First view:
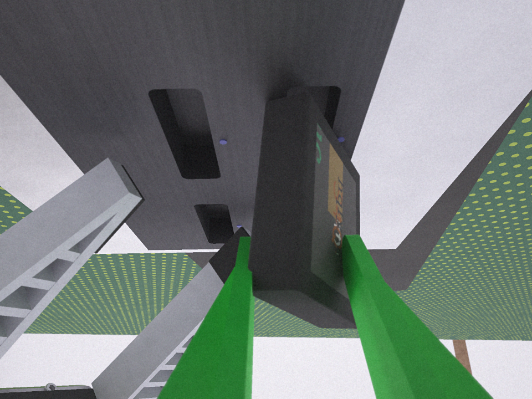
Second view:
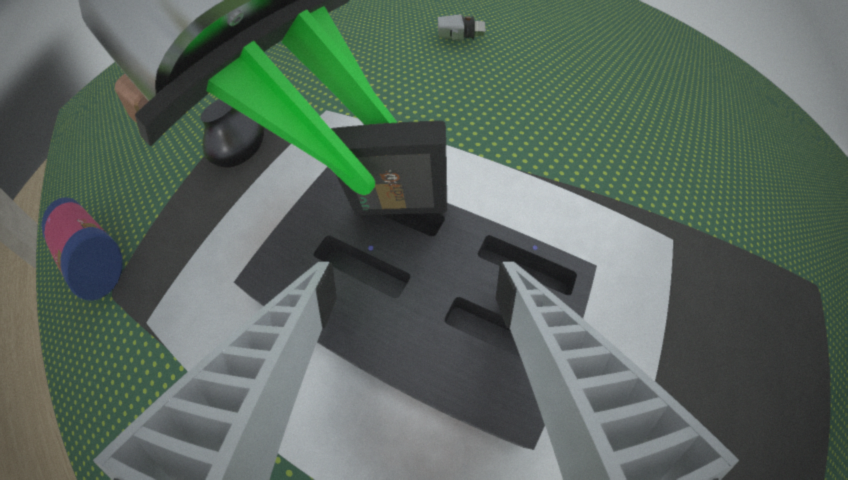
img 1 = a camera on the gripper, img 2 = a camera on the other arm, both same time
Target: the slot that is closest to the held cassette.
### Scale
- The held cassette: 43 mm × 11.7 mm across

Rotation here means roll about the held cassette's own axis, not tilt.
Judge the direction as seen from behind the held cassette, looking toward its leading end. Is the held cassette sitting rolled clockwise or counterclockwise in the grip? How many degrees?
Counterclockwise, 26.4°

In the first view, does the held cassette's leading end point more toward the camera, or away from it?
Away
